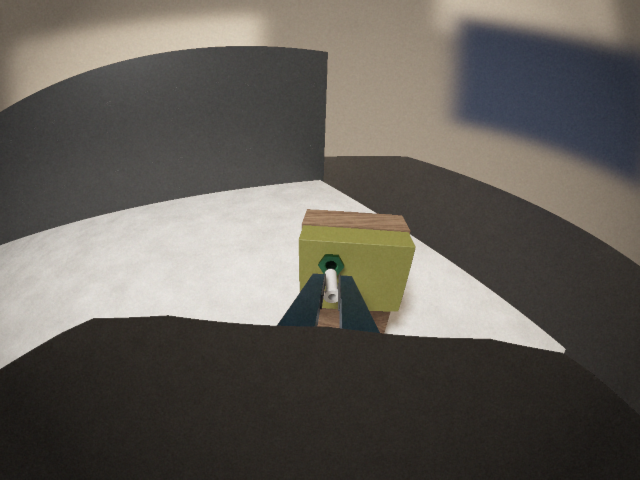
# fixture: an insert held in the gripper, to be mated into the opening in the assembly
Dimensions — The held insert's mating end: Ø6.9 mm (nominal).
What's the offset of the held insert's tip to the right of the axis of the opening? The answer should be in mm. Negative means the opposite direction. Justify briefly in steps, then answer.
Leading end at (330, 273), opening at (331, 266)
Gap along the axis ≈ 11.6 mm
Pushed straight in, it lands at (331, 263)
Its miss has a component of 0.0 px right
Scale that way ≈ 1.57 px/mm
Offset = 0.0 / 1.57 = 0.0 mm
So: 0.0
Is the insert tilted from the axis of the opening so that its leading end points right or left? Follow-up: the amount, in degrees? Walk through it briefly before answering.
Leading end at (330, 273)
10 mm back along its center line: (331, 284)
If it were straight, that would be at (329, 284)
The difference has a component of 1.7 px right
At about 1.78 px/mm, that's 1.7 / 1.78 = 1.0 mm
Its rear end leans asin(1.0 / 10) = 6° that way, so its leading end points left
So: 6 degrees left
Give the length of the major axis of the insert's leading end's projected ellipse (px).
12
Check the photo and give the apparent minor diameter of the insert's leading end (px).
9
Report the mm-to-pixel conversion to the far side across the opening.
1.3
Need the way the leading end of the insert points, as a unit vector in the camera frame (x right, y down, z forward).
[-0.01, -0.52, 0.85]
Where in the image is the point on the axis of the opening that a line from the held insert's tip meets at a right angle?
(330, 277)
